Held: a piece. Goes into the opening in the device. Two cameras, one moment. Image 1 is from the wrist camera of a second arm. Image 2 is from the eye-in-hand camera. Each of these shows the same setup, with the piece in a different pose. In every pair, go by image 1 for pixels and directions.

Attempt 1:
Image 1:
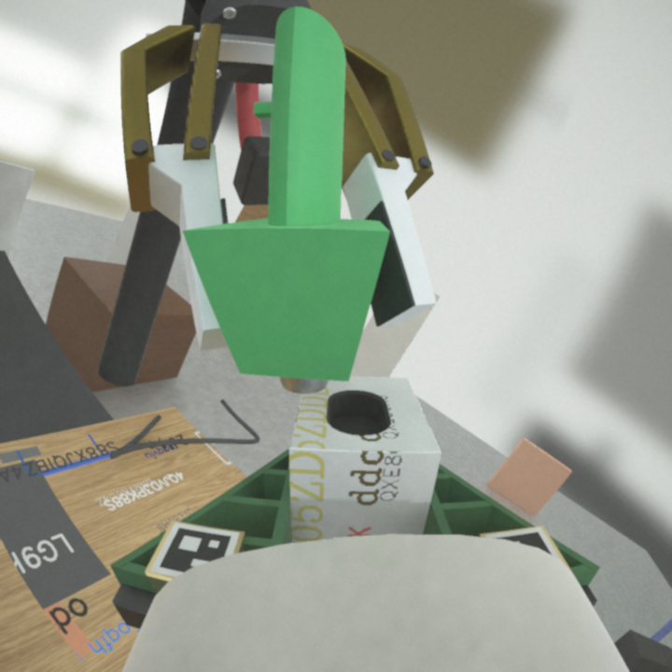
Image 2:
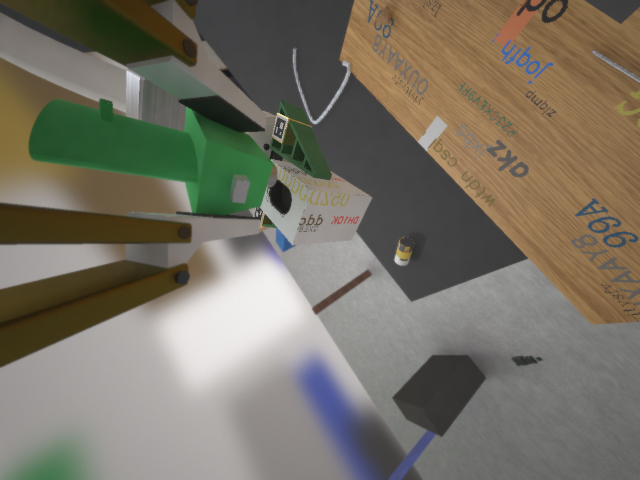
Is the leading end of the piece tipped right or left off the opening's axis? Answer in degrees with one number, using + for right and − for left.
1

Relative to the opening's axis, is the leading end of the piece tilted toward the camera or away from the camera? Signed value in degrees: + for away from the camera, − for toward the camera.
5

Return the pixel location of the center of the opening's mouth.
(357, 410)

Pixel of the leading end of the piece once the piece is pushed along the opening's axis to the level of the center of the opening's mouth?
(307, 408)

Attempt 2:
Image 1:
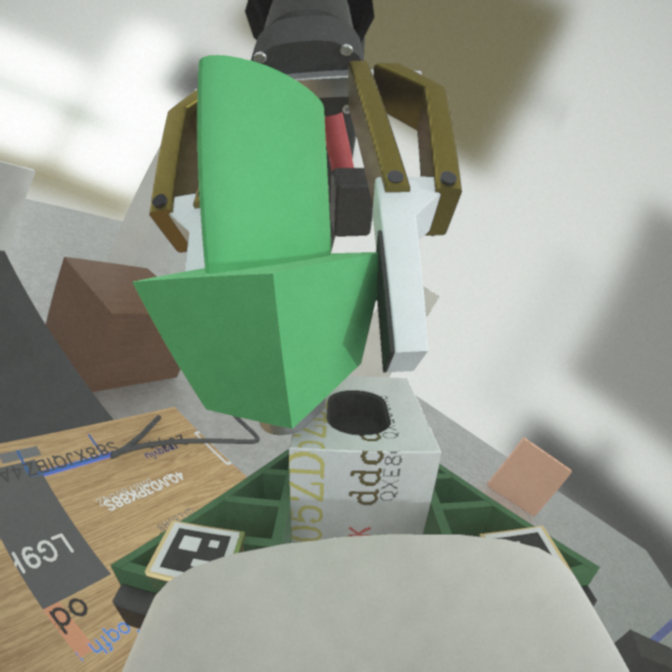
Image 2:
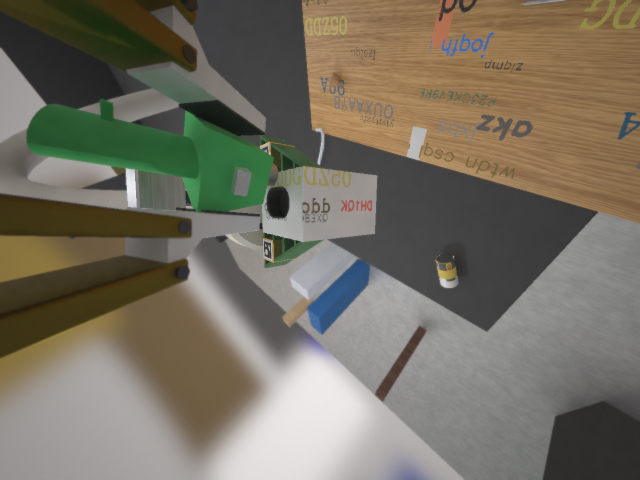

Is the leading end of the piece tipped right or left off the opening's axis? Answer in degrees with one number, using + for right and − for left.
6

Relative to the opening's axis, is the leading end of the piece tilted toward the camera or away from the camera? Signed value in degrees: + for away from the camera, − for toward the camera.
0

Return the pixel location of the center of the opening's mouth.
(357, 410)

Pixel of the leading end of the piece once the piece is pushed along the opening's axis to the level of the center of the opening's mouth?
(294, 417)

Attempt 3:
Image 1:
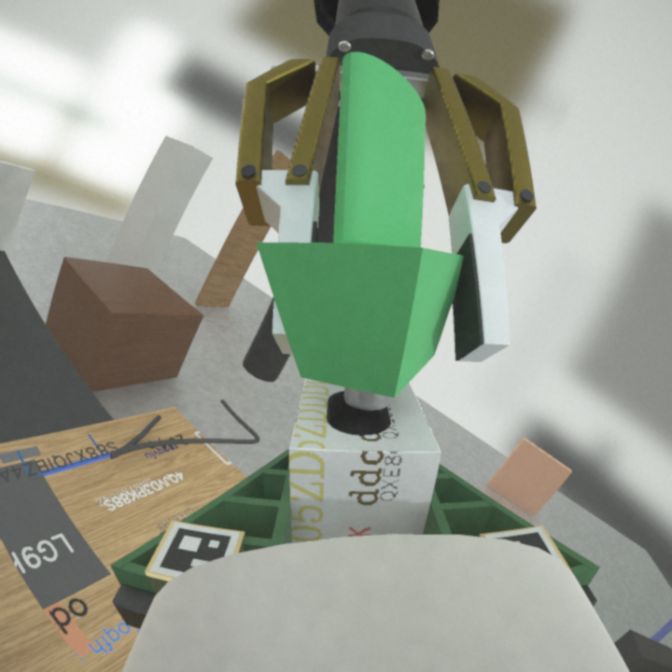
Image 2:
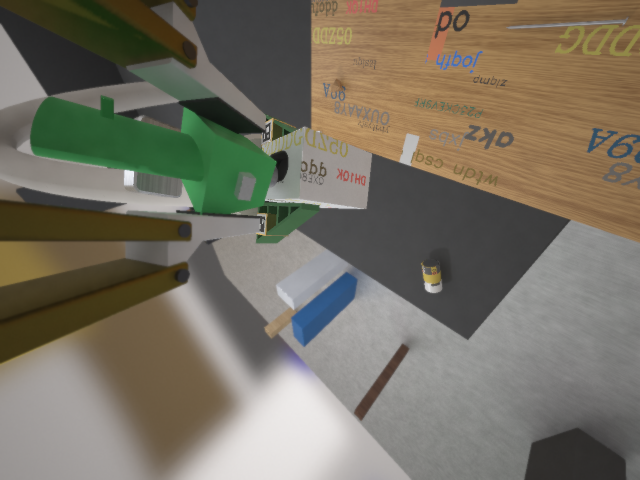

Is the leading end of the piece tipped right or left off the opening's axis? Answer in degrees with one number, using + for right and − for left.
0

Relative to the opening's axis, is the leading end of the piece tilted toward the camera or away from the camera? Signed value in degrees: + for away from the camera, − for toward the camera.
-2

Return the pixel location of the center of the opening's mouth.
(357, 410)

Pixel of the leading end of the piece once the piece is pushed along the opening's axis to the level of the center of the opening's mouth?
(373, 409)

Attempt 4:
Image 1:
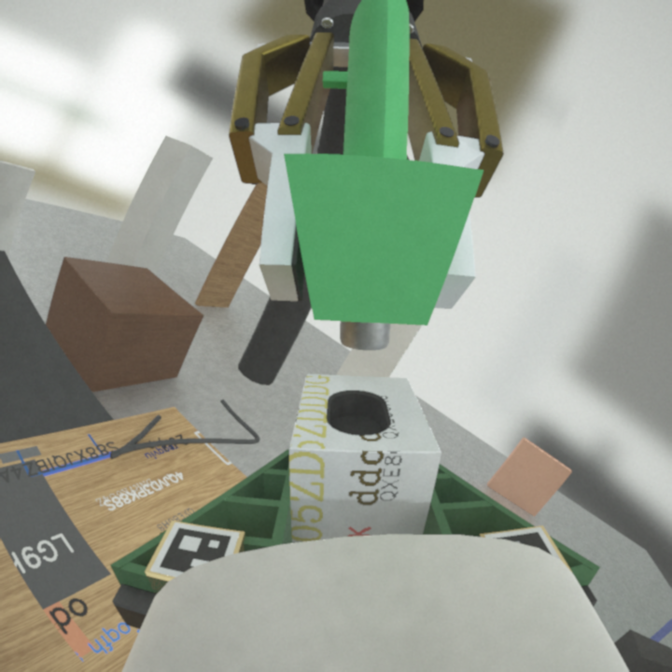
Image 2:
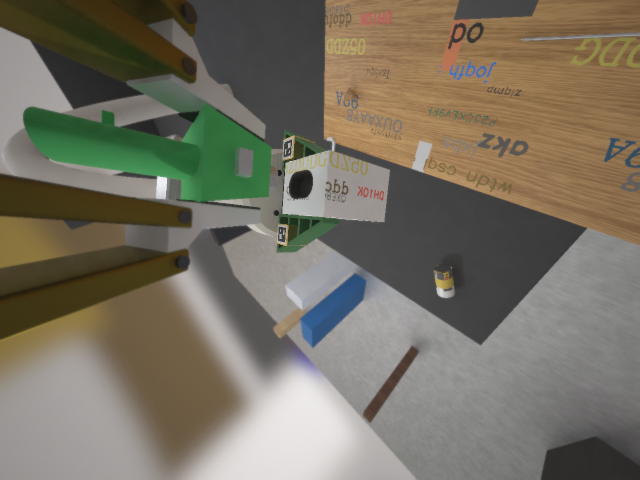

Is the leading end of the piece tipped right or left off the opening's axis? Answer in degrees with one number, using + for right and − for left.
0

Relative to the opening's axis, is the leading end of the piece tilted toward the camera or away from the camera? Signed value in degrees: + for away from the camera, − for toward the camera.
0

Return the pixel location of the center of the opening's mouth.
(357, 410)

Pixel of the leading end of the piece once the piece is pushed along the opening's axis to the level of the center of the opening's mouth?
(357, 410)
